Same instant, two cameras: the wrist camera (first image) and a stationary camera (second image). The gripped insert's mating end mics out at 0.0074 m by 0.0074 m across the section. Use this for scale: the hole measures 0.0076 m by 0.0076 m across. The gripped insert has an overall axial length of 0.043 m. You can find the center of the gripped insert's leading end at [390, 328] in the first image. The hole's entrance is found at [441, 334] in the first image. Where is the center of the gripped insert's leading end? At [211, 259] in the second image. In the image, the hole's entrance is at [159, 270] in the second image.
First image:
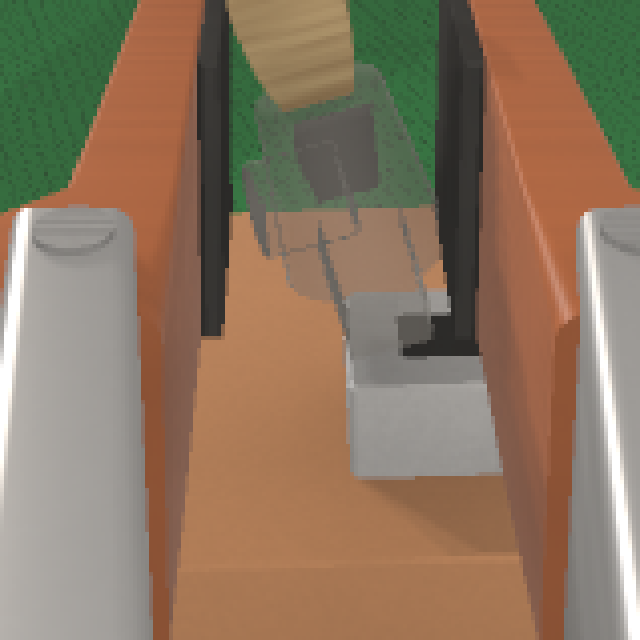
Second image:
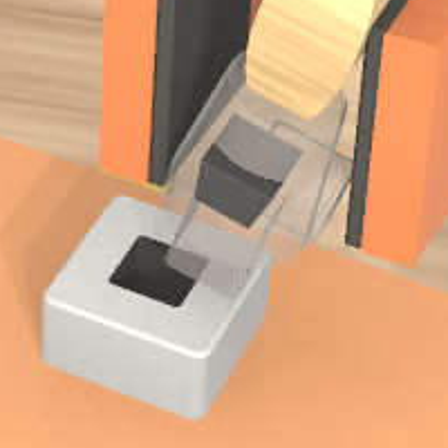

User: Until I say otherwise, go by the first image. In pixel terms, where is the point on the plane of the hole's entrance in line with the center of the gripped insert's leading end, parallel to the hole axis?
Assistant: [391, 347]

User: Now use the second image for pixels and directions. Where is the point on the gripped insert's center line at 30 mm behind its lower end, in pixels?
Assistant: [311, 37]

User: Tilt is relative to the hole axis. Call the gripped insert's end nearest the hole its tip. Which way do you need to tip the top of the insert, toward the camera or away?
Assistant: away

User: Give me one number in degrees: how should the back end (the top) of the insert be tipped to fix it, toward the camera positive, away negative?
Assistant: -4°

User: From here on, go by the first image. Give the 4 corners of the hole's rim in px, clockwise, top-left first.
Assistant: [396, 314], [479, 311], [488, 354], [401, 357]

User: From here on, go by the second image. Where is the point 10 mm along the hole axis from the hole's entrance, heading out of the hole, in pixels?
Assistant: [164, 192]

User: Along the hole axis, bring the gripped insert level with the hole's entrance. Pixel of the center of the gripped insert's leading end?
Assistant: [210, 274]

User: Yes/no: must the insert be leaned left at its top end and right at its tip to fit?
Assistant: yes

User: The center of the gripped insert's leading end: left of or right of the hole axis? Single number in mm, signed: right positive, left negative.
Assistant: +5.0

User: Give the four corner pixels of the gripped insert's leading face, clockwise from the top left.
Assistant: [193, 218], [260, 256], [230, 302], [162, 263]

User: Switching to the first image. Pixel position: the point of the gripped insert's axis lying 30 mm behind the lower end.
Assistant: [296, 21]

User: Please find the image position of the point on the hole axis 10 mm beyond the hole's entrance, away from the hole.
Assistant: [439, 231]

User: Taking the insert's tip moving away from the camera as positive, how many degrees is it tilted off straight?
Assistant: 2°

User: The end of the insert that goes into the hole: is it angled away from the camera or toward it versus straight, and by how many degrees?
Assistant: Away from the camera, 2°
